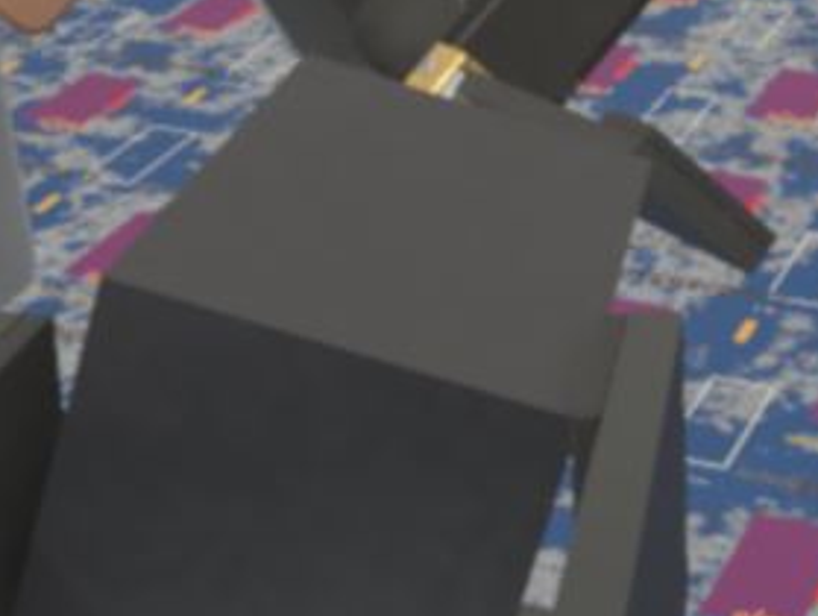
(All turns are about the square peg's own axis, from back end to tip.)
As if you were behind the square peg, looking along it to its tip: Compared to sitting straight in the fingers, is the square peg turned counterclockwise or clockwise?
Clockwise
